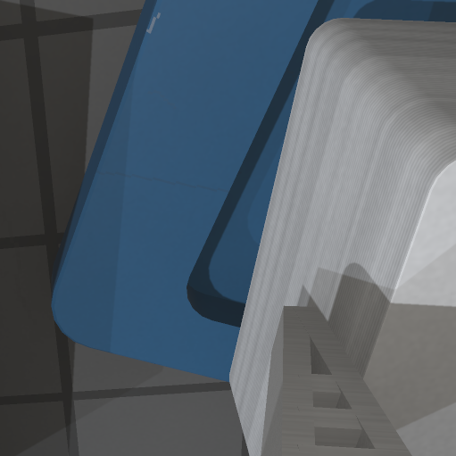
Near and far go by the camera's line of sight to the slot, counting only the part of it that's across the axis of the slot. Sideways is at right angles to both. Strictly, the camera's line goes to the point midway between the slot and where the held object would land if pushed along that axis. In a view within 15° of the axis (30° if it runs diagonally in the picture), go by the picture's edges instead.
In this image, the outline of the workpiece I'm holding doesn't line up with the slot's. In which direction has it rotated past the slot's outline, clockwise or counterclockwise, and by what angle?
Counterclockwise, 13°.
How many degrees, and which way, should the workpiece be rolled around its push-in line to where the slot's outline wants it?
13° clockwise.
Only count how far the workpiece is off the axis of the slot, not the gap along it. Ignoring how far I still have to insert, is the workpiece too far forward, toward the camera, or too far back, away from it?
It's too far back.
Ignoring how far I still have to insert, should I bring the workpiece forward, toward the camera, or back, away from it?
I should bring it forward.
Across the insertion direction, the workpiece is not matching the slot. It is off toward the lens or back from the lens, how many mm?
Back from the lens, 4 mm.
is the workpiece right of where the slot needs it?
no
